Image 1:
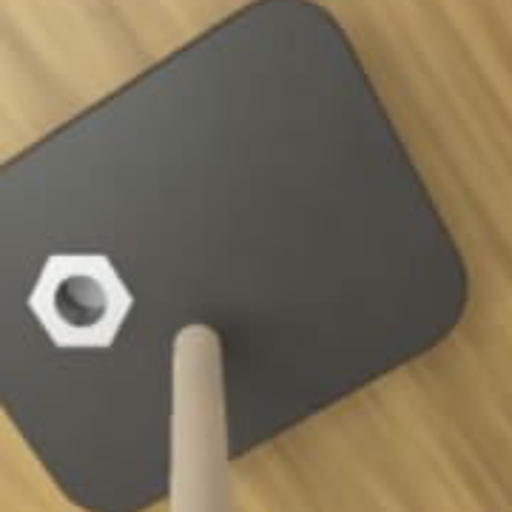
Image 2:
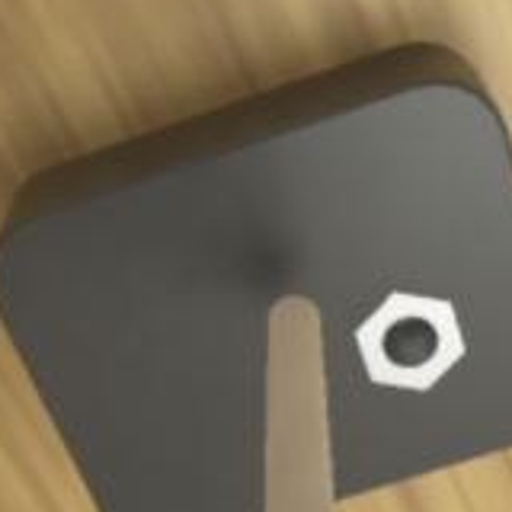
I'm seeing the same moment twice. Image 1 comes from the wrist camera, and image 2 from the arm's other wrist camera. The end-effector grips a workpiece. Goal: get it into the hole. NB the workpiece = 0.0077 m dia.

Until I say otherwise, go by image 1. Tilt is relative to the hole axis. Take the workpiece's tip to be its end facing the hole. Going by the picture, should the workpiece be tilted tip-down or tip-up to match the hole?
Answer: tip-down
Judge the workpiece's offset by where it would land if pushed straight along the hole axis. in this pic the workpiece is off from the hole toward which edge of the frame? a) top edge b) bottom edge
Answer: b
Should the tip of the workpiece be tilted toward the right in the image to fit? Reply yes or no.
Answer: yes
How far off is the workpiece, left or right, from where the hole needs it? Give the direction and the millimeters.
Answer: 20.9 mm right
